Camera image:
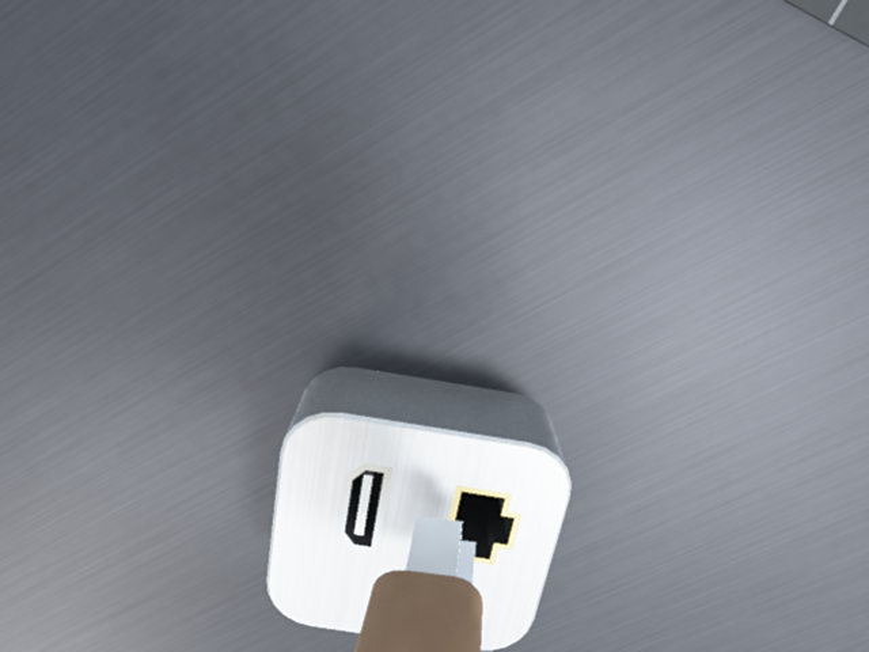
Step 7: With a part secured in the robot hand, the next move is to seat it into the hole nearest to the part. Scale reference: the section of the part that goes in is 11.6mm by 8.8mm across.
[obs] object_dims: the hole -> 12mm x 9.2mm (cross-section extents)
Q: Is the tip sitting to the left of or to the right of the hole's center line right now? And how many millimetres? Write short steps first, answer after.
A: Tip at [437, 551], hole at [476, 526]
Gap along the axis ≈ 7.2 mm
Pushed straight in, it lands at [437, 520]
Its miss has a component of 38.6 px to the left
Scale that way ≈ 6.35 px/mm
Offset = 38.6 / 6.35 = 6.1 mm
Answer: Left, 6.1 mm

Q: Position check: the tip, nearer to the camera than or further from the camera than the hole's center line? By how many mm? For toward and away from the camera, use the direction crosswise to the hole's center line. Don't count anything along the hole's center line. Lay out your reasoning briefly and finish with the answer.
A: Tip at [437, 551], hole at [476, 526]
Gap along the axis ≈ 7.2 mm
Pushed straight in, it lands at [437, 520]
Its miss has a component of 7.0 px nearer to the camera
Scale that way ≈ 5.28 px/mm
Offset = 7.0 / 5.28 = 1.3 mm
Answer: Nearer, 1.3 mm

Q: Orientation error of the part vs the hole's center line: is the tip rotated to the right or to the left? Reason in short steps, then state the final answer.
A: Tip at [437, 551]
10 mm back along its center line: [429, 599]
If it were straight, that would be at [437, 601]
The difference has a component of 7.4 px to the left
At about 7.51 px/mm, that's 7.4 / 7.51 = 1.0 mm
Its rear end leans asin(1.0 / 10) = 6° that way, so its tip points to the right
Answer: Right

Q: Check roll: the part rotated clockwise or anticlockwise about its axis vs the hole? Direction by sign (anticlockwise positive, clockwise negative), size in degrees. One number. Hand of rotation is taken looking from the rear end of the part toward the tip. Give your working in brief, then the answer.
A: Across its tip, its midline runs from [407, 547] to [466, 554]
Matched to the hole, that would run from [407, 544] to [466, 557]
So it's rolled about 7° anticlockwise
Answer: 7

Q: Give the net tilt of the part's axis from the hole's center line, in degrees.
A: 6 degrees
